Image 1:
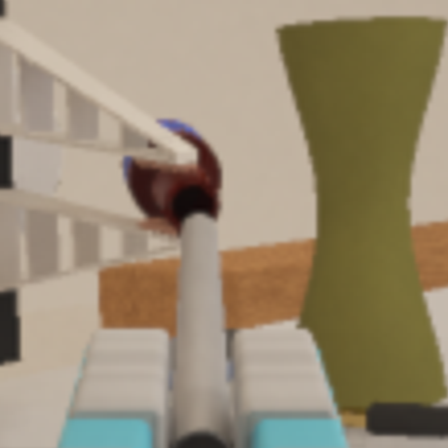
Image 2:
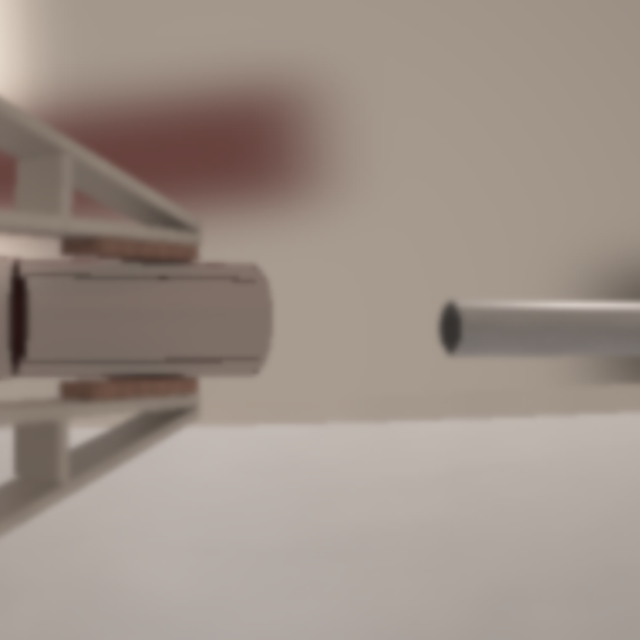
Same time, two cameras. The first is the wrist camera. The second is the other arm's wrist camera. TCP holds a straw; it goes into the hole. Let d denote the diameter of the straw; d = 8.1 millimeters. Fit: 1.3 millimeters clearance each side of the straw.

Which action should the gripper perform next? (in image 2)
Tilt the straw's back end 6° to the far side, pivoting on its tip. Move the straw 1.4 mm to the far side. Then push it straight in.
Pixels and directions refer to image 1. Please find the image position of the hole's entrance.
(192, 206)
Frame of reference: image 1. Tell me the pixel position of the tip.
(199, 232)
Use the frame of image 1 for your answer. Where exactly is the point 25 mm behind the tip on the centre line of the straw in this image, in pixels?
(199, 254)
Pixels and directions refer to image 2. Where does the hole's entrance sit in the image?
(253, 320)
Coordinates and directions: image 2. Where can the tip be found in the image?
(450, 328)
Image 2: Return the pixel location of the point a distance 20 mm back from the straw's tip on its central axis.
(568, 329)
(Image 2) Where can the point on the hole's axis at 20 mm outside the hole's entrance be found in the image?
(388, 321)
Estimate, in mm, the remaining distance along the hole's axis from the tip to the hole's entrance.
29.3 mm
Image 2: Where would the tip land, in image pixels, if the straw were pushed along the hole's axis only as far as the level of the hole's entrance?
(257, 326)
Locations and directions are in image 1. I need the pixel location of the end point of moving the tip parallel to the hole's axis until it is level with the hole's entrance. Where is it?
(186, 210)
